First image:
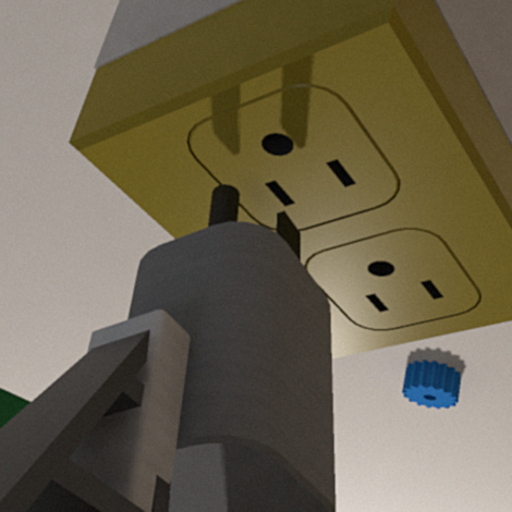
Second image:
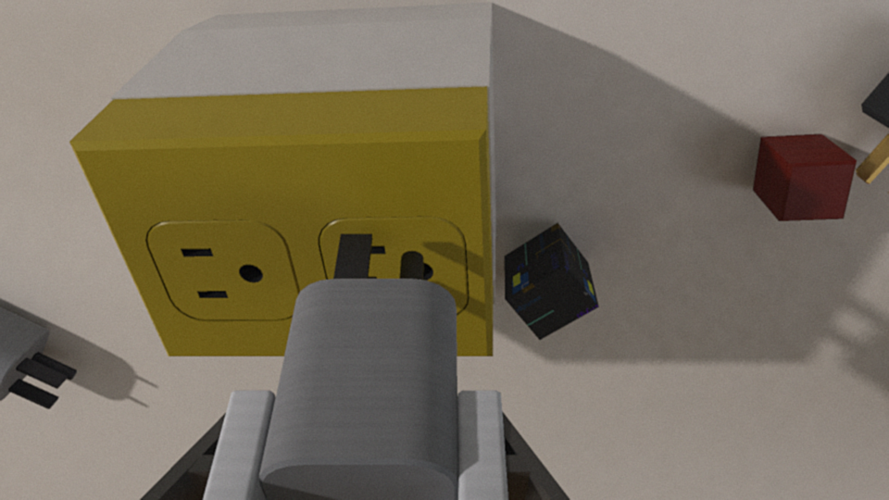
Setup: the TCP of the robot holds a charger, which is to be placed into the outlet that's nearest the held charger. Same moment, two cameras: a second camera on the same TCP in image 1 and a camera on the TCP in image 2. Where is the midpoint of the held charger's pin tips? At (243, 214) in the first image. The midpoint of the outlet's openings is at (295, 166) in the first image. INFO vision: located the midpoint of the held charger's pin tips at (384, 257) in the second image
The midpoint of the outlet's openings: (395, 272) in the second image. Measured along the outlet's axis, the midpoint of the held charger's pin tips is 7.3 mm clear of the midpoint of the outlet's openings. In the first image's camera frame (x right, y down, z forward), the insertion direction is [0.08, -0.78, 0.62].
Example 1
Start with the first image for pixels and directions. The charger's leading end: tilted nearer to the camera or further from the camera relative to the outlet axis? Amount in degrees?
further, 7°

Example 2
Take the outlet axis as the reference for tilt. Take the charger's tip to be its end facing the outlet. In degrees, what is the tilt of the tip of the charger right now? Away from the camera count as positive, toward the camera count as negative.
+7°

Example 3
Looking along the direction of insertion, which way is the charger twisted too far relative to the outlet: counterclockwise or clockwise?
clockwise

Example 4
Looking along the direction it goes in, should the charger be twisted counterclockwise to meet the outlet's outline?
Yes.
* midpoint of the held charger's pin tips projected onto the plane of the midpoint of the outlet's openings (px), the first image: (248, 183)
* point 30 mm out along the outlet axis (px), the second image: (376, 372)
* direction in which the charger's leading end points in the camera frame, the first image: [0.00, -0.71, 0.71]

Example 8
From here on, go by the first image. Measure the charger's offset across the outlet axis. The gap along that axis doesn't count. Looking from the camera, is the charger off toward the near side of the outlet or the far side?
Far side

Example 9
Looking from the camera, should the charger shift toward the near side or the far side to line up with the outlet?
Near side
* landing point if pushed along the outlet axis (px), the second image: (388, 236)
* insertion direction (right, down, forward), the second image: [0.06, -0.62, 0.79]
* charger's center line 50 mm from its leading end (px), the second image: (363, 485)

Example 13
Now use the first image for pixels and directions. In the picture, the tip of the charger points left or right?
left

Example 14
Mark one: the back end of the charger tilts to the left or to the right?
right
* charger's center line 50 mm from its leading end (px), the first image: (221, 484)
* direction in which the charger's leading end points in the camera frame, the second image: [0.00, -0.71, 0.71]
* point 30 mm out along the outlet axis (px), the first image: (277, 311)
